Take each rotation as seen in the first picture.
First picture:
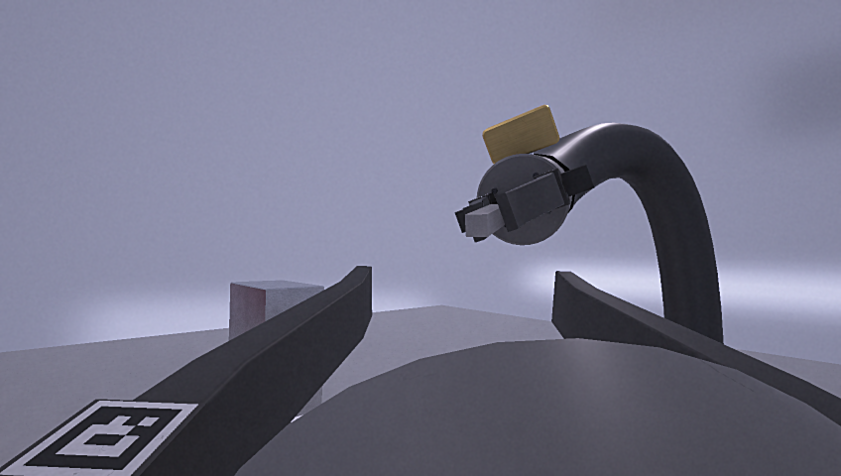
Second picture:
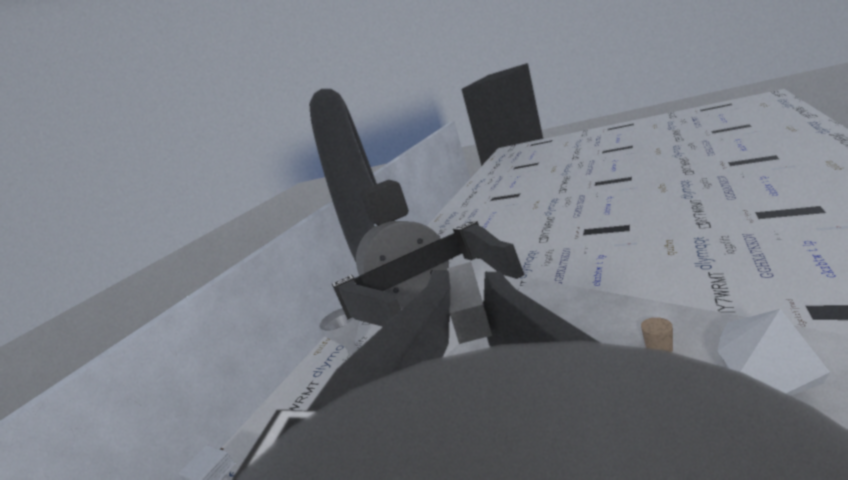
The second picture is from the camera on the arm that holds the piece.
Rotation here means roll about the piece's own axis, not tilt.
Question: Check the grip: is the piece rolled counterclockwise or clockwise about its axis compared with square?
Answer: Clockwise
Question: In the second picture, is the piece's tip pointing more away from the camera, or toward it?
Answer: Away
